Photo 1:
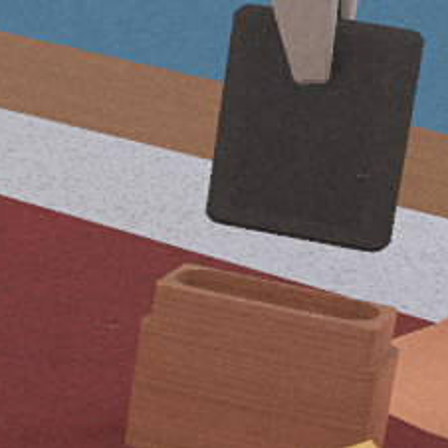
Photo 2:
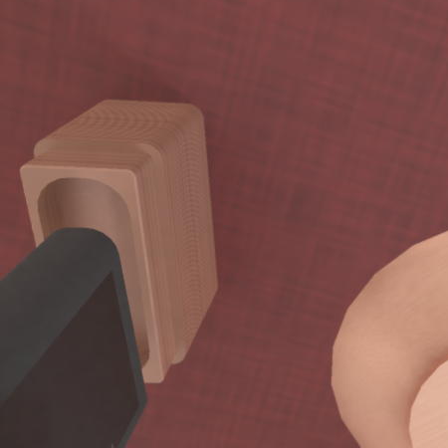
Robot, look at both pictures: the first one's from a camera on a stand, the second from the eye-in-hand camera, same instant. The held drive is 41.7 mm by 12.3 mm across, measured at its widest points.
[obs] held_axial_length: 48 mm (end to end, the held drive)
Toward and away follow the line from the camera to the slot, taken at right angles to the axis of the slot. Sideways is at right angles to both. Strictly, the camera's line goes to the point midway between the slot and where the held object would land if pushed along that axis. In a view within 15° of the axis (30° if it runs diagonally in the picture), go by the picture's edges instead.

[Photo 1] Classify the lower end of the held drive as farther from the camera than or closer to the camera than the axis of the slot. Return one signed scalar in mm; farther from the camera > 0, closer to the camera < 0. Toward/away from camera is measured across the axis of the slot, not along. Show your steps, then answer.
Photo 1: leading end at (296, 233), slot at (277, 294)
Photo 2: leading end at (102, 325), slot at (96, 284)
Let g be the gap along the axis, d the offset away from photo 1's camera, and s the offset to the right in photo 1
s ≈ 2.1 mm
In photo 1 it looks 13.9 mm out along the axis: 0.97 g + 0.26 d = 13.9
In photo 2 it looks 5.4 mm out along the axis: 0.64 g - 0.61 d + 0.47 s = 5.4
Solving: g = 12.7 mm, d = 6.1 mm
Answer: 6.1
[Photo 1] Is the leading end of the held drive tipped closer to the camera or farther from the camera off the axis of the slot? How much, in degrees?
0 degrees
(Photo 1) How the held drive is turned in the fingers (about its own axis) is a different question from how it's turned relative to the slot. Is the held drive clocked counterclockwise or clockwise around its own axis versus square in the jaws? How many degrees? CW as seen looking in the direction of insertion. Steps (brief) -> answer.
Across its leading end, its midline runs from (212, 217) to (381, 249)
Square in the fingers, that would run from (211, 218) to (382, 249)
So it's rolled about 2° clockwise
Answer: Clockwise, 2 degrees
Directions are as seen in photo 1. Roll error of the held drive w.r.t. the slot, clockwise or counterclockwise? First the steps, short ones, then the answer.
Across its leading end, its midline runs from (212, 217) to (381, 249)
Matched to the slot, that would run from (213, 217) to (381, 250)
So it's rolled about 2° counterclockwise
Answer: Counterclockwise
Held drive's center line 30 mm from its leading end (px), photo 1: (317, 100)
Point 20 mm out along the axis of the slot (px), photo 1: (291, 206)
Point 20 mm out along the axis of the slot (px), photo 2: (47, 345)
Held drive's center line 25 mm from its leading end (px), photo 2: (31, 423)
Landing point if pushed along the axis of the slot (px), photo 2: (129, 288)
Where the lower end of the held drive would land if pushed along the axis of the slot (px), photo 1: (287, 288)
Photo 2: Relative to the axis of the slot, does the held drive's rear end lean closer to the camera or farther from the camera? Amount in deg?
0 degrees
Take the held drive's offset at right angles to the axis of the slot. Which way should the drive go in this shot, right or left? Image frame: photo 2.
It should go left.
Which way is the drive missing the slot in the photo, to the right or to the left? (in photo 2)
It's missing it to the right.
